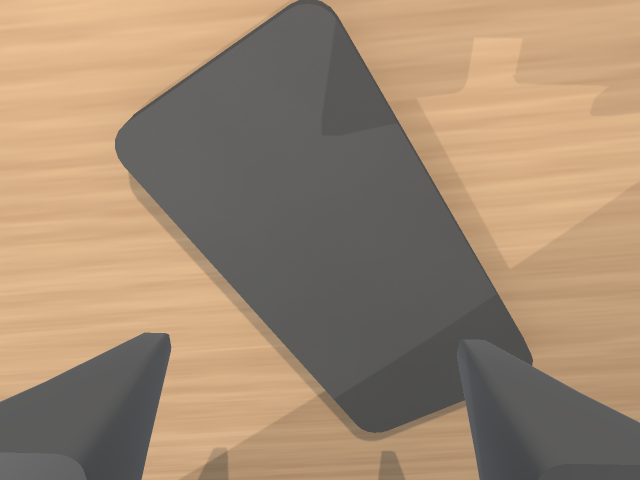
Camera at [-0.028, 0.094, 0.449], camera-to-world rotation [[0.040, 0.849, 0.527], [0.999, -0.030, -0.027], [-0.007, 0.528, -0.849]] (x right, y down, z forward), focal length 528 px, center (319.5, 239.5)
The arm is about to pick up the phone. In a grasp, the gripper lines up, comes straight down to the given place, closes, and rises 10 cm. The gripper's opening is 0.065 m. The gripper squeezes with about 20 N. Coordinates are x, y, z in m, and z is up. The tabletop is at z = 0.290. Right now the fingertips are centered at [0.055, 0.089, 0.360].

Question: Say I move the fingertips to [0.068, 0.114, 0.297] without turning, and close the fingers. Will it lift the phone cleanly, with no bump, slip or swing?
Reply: No

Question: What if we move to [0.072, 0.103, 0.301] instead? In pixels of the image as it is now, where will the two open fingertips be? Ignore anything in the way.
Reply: [264, 258] and [456, 262]
